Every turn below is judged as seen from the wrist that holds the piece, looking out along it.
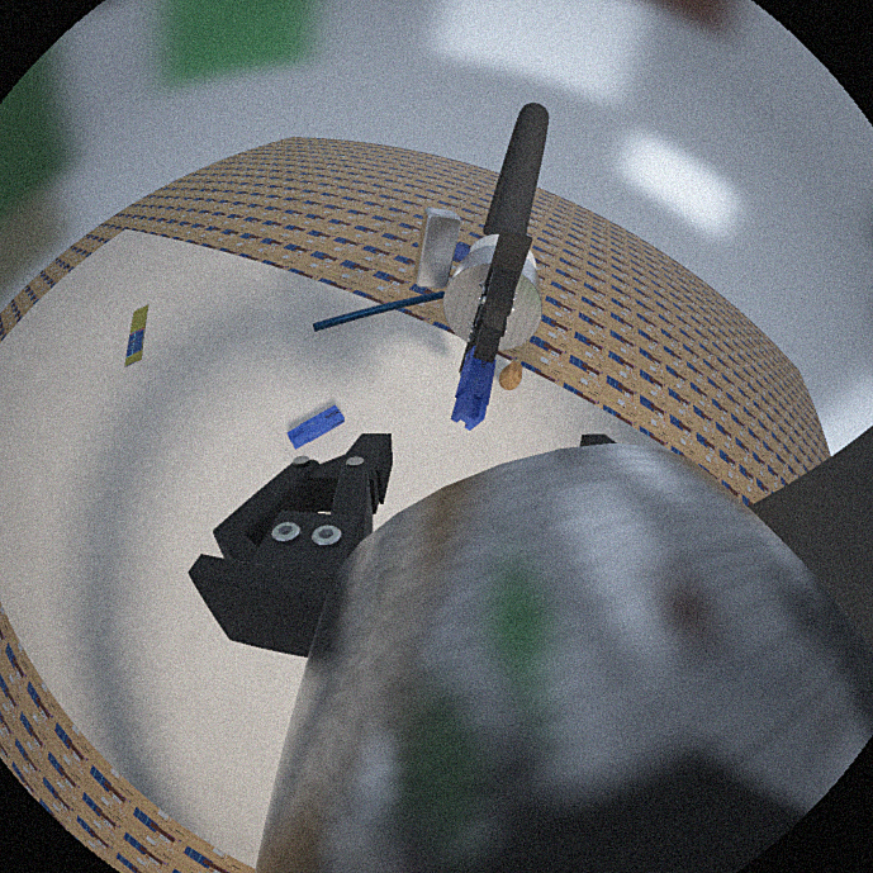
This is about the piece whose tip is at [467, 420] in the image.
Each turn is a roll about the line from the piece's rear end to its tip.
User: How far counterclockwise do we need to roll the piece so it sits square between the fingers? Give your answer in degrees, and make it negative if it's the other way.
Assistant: -21

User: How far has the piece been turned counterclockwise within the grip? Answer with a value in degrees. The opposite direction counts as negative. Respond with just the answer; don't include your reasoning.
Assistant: +21
